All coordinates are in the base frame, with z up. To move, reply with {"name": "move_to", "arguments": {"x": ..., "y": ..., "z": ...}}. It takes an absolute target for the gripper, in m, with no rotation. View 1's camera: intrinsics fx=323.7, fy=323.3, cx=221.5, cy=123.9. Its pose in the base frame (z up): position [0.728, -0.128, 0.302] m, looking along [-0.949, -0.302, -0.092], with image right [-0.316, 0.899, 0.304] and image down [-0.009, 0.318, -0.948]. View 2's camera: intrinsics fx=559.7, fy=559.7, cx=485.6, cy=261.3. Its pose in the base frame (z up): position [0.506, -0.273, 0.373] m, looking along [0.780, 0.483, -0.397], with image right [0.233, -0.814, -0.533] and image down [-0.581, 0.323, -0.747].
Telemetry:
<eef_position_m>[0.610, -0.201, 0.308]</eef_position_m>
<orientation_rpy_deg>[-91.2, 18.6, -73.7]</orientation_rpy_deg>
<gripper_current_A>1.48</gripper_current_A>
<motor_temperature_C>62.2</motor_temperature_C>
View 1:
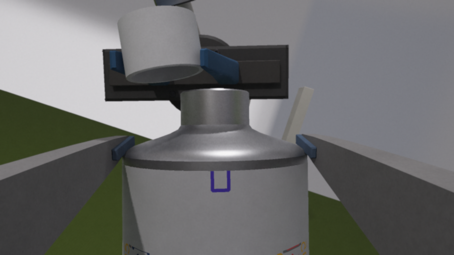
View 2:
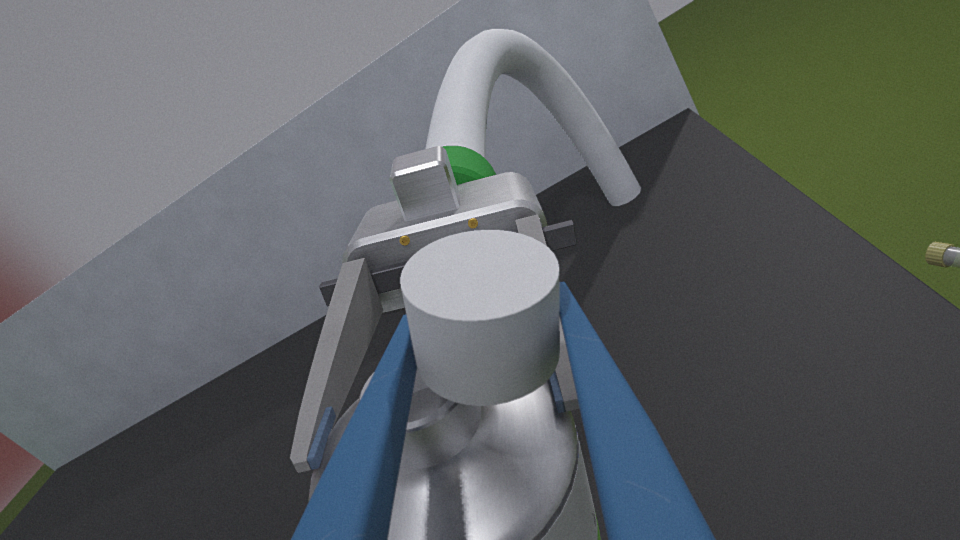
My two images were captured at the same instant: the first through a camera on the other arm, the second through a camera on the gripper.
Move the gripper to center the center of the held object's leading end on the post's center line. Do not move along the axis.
{"name": "move_to", "arguments": {"x": 0.607, "y": -0.180, "z": 0.315}}

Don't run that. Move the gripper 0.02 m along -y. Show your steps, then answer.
Now at [0.610, -0.201, 0.308]
Move by [0.000, -0.020, 0.000]
x: 0.610 + 0.000 = 0.610
y: -0.201 - 0.020 = -0.221
z: 0.308 + 0.000 = 0.308
So: {"name": "move_to", "arguments": {"x": 0.610, "y": -0.221, "z": 0.308}}
